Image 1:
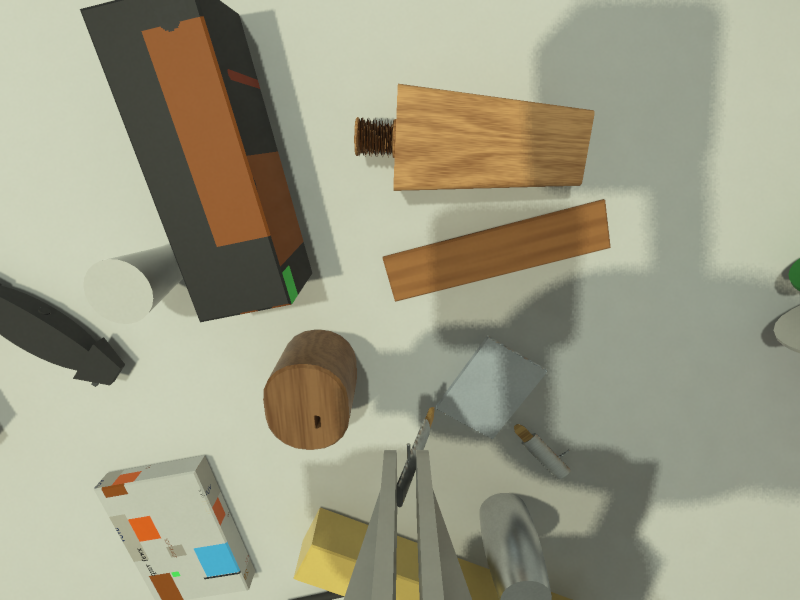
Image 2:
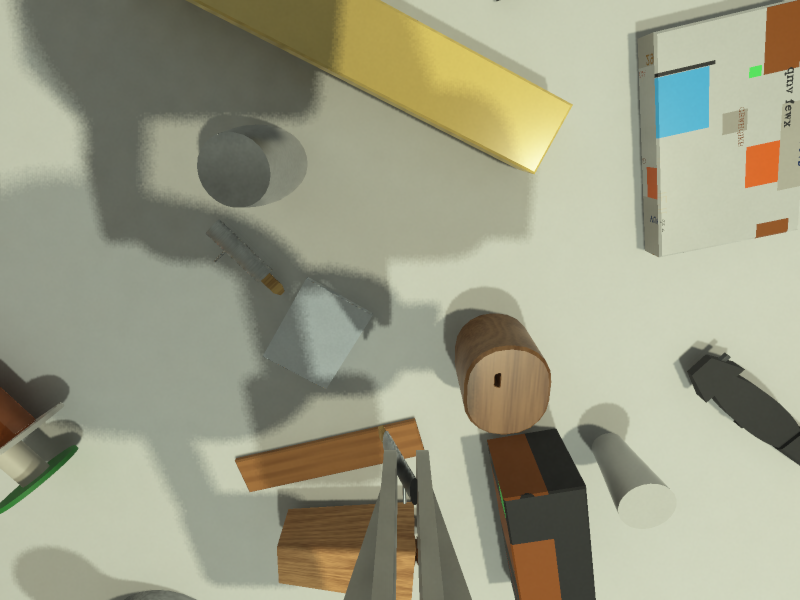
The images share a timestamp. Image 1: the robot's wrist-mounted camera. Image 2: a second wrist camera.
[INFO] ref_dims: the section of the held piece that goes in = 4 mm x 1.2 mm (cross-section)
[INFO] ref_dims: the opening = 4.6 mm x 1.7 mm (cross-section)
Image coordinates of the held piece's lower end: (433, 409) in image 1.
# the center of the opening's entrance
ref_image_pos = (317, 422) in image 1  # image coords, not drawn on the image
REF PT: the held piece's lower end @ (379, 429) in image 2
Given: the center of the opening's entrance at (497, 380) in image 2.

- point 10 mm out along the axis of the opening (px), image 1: (311, 443)
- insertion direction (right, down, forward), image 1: [0.01, -0.34, 0.94]
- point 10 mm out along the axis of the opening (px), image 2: (504, 399)
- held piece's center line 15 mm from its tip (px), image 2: (395, 457)
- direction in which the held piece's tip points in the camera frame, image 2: [-0.30, -0.20, 0.93]
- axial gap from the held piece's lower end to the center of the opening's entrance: 9 mm
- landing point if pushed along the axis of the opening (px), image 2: (380, 410)
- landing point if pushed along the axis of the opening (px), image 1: (431, 392)

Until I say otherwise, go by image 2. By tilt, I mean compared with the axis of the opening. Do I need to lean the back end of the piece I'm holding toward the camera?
No.

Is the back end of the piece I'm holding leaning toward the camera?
Yes.

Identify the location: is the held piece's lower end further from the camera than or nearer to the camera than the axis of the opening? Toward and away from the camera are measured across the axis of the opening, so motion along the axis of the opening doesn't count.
further

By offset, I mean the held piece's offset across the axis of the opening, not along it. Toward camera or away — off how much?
5 mm away from the camera.

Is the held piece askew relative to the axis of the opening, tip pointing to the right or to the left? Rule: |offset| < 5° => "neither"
left

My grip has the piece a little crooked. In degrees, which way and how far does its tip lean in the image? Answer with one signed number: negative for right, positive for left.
19°

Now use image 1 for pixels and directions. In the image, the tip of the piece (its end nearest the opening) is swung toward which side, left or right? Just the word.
right
